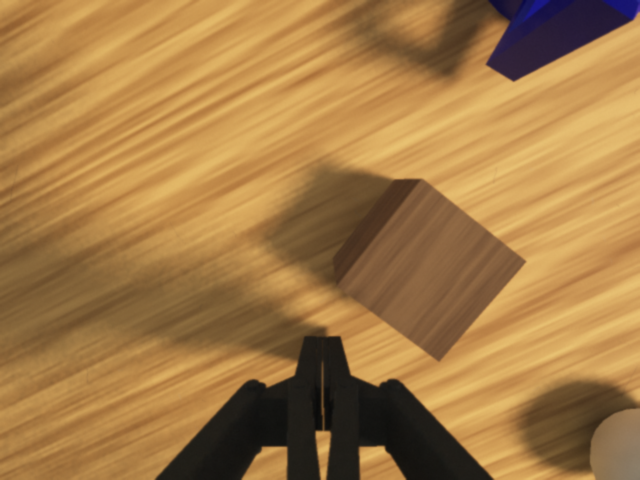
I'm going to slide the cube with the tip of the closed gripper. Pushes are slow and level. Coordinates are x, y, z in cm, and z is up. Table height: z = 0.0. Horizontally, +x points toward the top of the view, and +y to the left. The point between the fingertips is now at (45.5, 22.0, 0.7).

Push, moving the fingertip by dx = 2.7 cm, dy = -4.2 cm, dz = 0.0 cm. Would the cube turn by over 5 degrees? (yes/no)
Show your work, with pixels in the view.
The push goes from (322, 354) to (421, 295).
In the view, it goes mostly right.
The center of mass is at (414, 259). Projected to the push's height, it's at (405, 252).
The push's line passes below the center of mass.
Pushing right, below the center of mass, turns it counterclockwise.
Answer: yes

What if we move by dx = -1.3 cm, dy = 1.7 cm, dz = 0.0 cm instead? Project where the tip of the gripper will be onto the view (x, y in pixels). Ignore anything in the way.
(284, 381)

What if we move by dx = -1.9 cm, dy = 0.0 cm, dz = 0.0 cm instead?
(322, 394)
